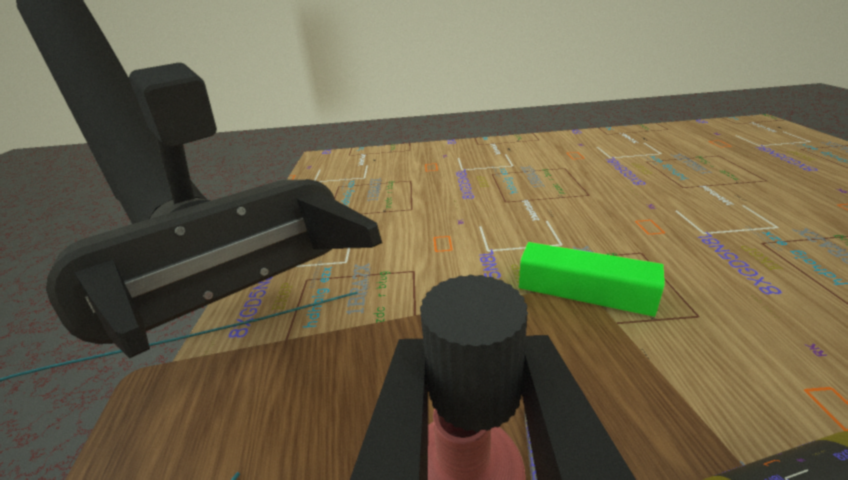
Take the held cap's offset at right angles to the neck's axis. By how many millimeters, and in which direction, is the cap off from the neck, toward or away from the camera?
5.0 mm toward the camera
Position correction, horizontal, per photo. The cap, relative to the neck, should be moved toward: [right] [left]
Left
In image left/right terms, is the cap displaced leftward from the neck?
No
